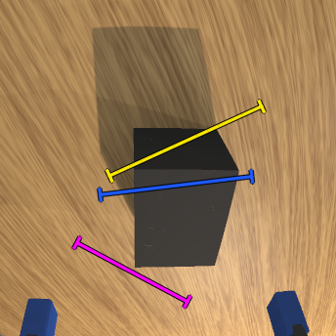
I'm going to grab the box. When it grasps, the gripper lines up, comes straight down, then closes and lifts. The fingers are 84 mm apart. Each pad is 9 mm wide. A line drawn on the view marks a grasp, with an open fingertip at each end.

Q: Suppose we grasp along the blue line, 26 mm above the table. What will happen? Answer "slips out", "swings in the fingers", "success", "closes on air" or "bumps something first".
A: success
